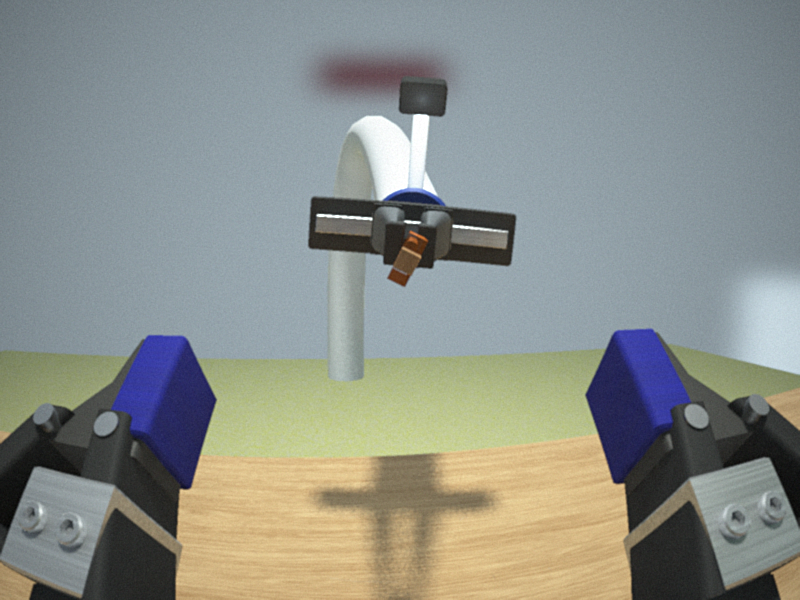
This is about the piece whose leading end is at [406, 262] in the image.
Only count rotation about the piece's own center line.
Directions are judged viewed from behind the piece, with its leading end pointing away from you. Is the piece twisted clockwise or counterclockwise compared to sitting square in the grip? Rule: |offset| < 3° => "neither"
counterclockwise
